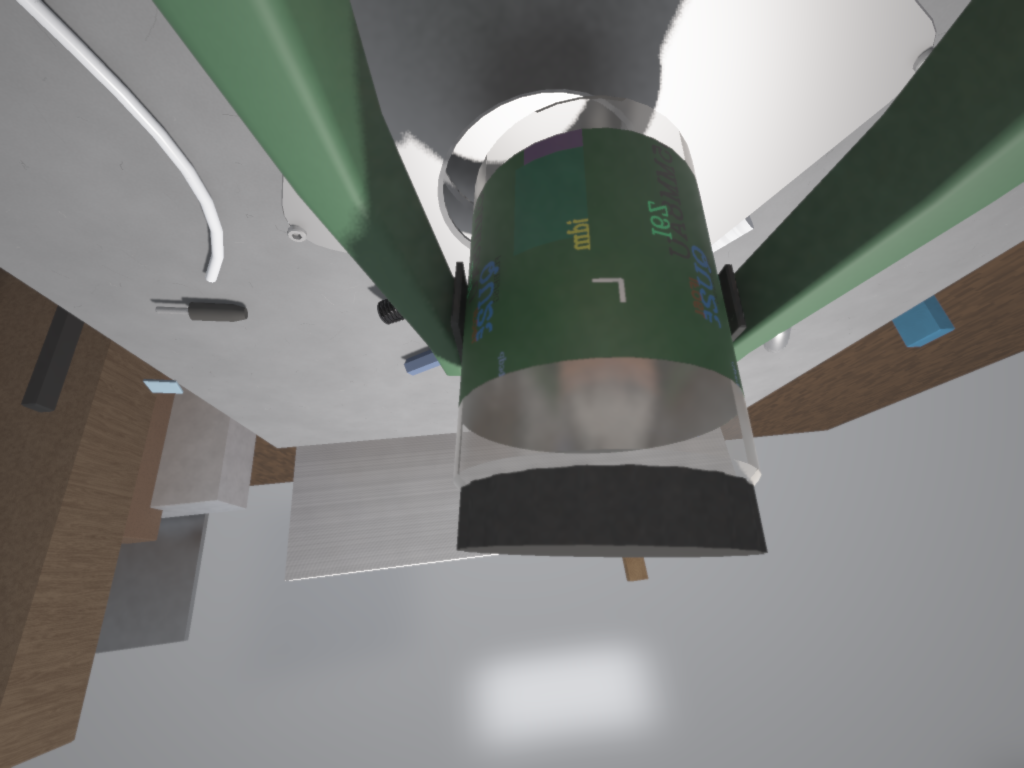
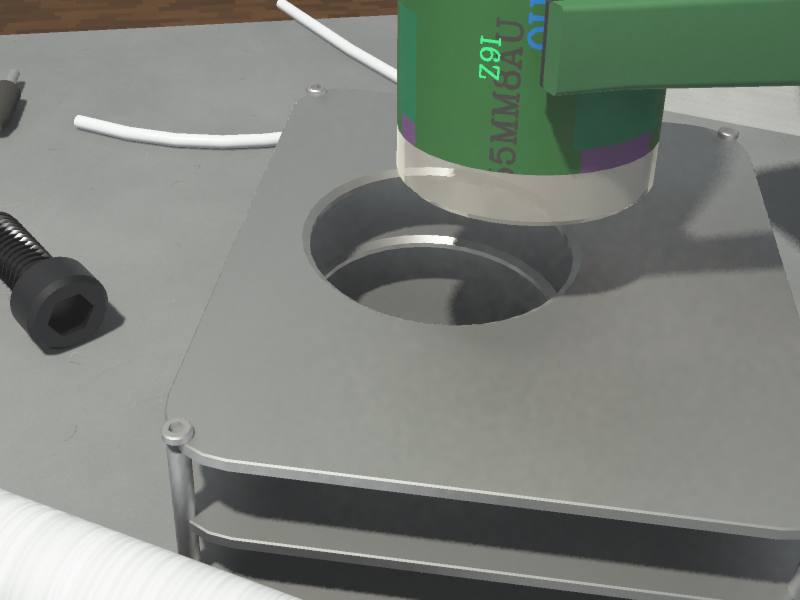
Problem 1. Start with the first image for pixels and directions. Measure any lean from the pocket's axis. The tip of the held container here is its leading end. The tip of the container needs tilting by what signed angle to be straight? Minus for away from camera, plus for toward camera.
+2°

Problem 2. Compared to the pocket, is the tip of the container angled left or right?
Right.

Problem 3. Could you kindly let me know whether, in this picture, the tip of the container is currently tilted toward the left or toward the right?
The tip is tilted toward the right.

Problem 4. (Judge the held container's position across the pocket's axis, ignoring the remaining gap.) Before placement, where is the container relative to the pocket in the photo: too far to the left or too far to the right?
It's too far to the right.

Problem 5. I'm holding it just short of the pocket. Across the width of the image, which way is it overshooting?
To the right.

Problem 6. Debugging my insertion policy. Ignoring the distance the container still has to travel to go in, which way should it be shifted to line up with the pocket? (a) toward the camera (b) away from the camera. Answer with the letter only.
b

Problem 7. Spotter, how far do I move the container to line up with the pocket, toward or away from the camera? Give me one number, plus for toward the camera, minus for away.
-14.6 mm

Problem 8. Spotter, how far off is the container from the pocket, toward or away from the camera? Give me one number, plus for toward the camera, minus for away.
+14.6 mm
